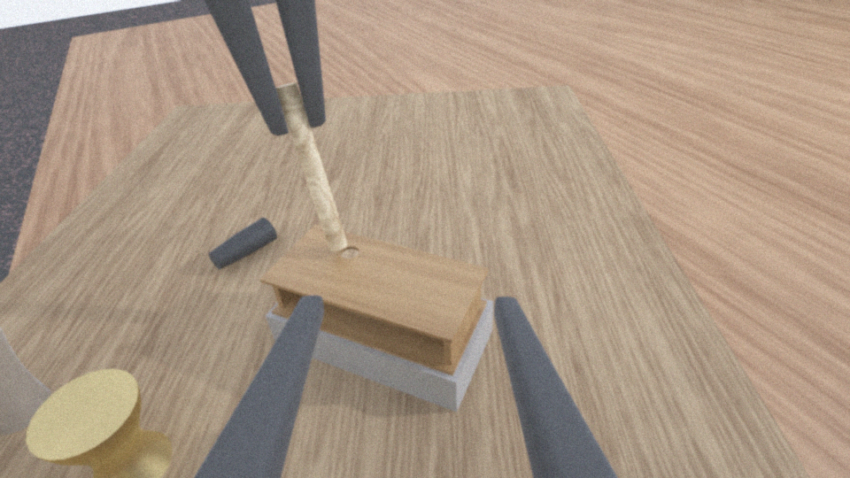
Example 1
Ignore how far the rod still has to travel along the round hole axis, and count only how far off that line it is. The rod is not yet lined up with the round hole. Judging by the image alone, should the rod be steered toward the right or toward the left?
Toward the right
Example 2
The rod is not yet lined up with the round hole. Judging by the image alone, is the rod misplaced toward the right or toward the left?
Toward the left
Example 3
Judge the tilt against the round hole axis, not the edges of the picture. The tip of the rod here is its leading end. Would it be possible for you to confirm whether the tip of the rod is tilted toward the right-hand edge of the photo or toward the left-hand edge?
It is tilted toward the right-hand edge.
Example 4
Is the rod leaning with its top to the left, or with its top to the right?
Top to the left
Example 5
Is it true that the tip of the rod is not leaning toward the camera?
No
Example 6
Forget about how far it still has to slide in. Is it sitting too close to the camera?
No
